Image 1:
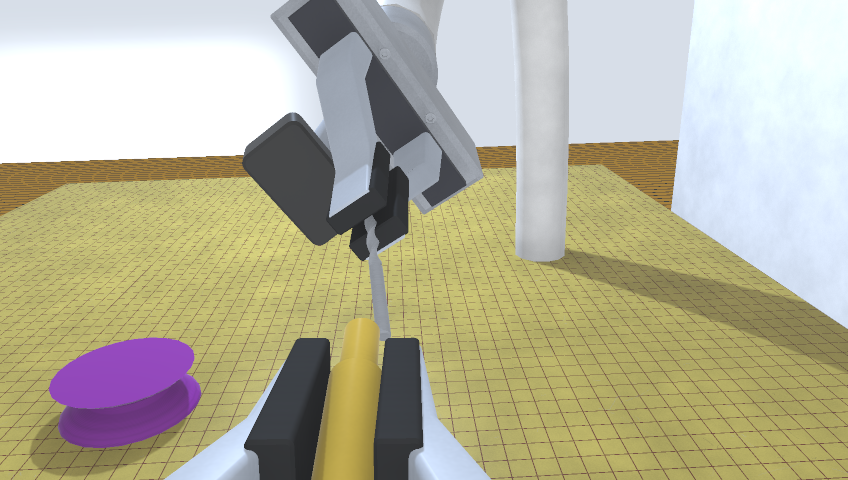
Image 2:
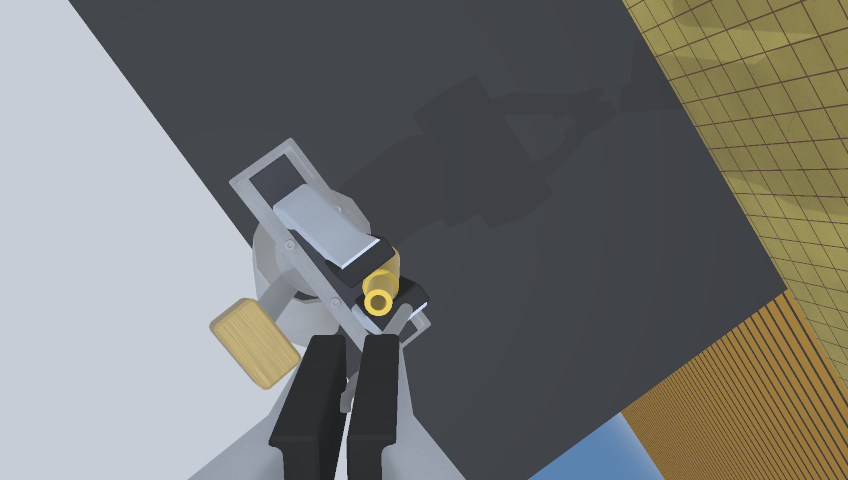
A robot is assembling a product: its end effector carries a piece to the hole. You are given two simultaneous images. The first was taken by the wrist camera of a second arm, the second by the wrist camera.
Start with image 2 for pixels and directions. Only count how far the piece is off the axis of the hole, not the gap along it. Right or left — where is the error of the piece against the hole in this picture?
Right
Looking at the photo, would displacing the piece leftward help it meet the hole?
Yes
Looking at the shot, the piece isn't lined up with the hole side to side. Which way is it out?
Right
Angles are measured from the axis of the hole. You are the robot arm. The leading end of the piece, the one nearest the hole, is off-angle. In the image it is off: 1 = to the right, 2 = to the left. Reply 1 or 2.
1
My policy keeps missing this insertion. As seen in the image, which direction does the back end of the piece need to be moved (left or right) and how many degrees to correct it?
Right, 12.2 degrees
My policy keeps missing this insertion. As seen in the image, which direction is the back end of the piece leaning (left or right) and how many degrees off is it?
Left, 12.2 degrees
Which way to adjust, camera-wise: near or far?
Far.
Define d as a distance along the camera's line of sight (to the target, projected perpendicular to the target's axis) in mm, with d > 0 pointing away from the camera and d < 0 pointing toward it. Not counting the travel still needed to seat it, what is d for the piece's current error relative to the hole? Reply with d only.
-0.9
